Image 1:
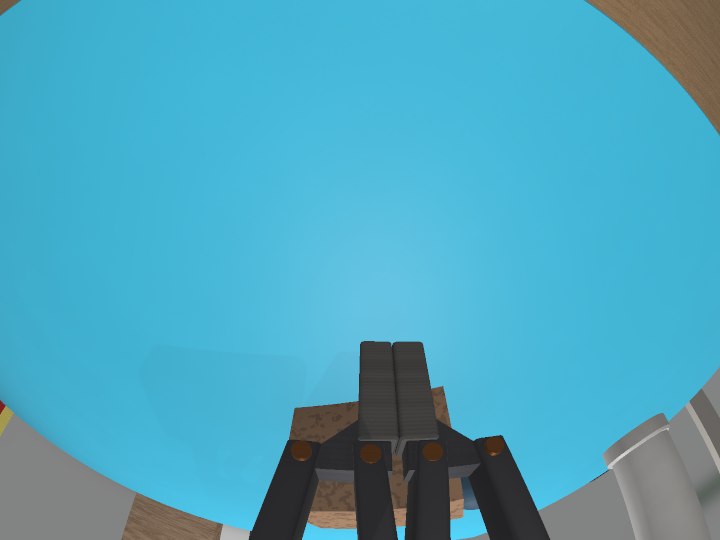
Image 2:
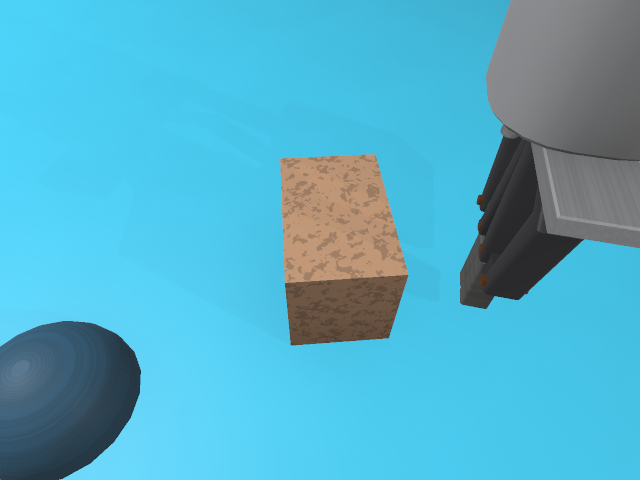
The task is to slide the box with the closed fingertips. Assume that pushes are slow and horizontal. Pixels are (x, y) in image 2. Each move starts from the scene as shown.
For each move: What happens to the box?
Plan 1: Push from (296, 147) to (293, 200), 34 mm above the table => It slides, and turns counterclockwise by about 15° (seen from above).
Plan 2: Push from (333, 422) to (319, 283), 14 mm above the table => It slides, and turns clockwise by about 15° (seen from above).
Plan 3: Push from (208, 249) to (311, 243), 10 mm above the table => It slides, and turns clockwise by about 15° (seen from above).
